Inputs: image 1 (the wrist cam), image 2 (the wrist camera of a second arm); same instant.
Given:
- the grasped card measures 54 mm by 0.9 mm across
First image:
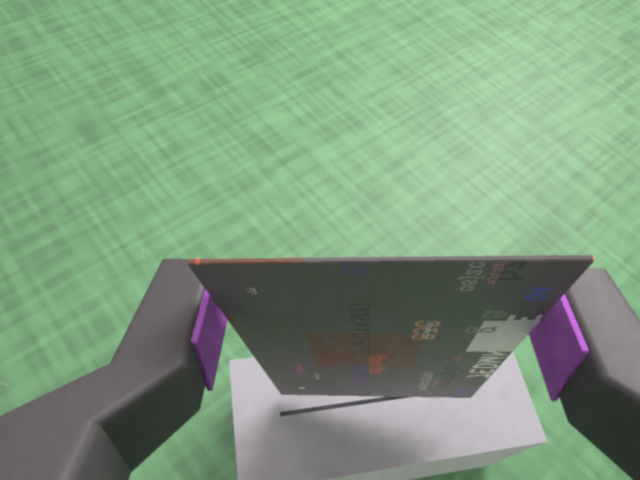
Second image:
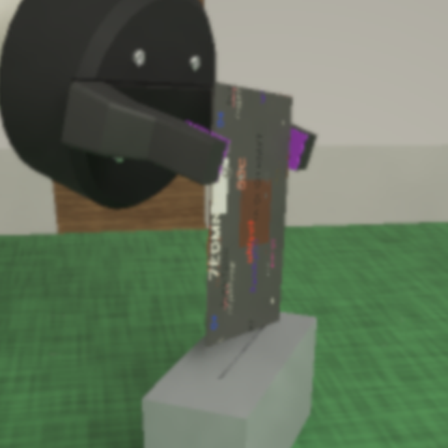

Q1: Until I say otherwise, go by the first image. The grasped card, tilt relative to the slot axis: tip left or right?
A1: Right

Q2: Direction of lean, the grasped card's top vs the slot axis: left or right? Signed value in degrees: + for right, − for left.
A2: -9.9

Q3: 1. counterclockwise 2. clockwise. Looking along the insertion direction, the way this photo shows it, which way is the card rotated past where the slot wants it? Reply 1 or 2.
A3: 2

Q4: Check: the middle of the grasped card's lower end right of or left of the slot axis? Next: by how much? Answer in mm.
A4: 0.0 mm

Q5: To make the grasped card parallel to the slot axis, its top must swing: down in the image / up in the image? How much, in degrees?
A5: Up, 3.6 degrees

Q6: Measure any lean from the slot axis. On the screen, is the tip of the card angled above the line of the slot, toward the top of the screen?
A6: Yes
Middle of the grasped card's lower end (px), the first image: (374, 395)
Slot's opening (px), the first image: (370, 401)
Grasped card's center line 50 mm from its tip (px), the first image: (377, 341)
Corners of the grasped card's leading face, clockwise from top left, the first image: (286, 392), (465, 394), (465, 398), (286, 395)
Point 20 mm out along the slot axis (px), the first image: (383, 380)
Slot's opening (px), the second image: (244, 348)
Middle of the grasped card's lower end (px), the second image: (245, 333)
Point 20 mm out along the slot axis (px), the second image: (245, 299)
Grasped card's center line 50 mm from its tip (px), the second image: (251, 197)
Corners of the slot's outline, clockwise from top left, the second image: (264, 323), (267, 323), (222, 378), (218, 377)
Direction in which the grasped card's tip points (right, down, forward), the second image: [-0.05, 0.95, 0.31]
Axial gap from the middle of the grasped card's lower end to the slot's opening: 6.5 mm
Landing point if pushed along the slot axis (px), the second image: (244, 348)
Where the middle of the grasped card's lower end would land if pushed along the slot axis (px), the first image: (370, 401)
